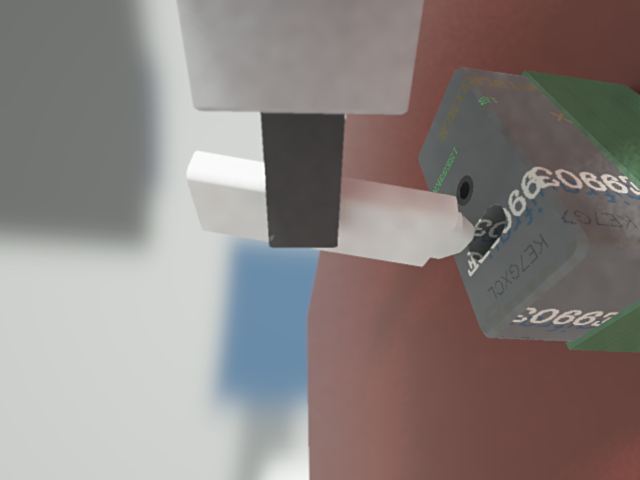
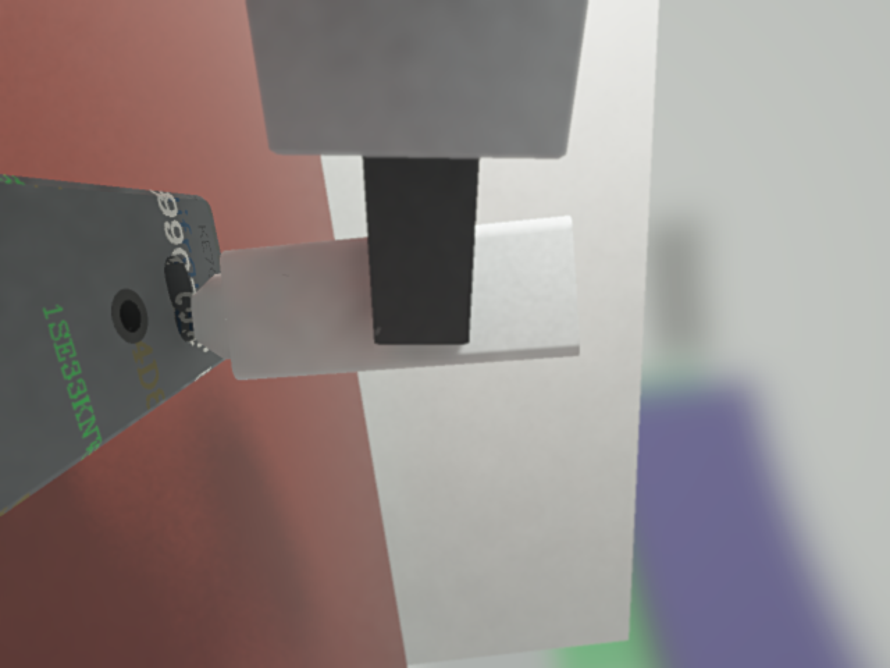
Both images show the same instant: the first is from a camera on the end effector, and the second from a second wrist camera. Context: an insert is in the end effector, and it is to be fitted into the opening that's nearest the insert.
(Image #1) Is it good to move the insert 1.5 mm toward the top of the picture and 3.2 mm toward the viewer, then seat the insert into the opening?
No. Tilt the insert's tail end 5° toward the bottom of the picture and 5° toward the viewer, pivoting on its tip. Twist it 10° anticlockwise, as seen from its tail end. Then make that move, and push it straight in.
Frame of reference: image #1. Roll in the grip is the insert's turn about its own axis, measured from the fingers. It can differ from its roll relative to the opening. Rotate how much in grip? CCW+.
+27°
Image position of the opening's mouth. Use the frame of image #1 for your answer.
[484, 233]
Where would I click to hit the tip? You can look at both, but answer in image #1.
[464, 238]
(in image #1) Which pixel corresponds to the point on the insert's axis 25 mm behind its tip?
[354, 220]
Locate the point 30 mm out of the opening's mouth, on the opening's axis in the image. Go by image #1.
[347, 222]
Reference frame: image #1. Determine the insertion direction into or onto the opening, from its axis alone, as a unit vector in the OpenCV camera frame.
[0.99, 0.07, 0.12]
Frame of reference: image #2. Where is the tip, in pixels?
[200, 318]
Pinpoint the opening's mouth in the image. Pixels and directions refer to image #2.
[183, 299]
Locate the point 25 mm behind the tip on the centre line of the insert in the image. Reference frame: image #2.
[351, 306]
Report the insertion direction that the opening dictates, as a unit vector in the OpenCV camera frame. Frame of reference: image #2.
[-0.99, 0.10, -0.01]
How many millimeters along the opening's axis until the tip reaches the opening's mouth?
2.6 mm
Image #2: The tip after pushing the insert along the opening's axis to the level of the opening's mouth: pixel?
[184, 320]
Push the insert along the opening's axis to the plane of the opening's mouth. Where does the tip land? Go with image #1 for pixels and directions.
[475, 239]
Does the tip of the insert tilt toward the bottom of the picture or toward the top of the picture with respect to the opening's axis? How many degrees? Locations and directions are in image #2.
up, 1°
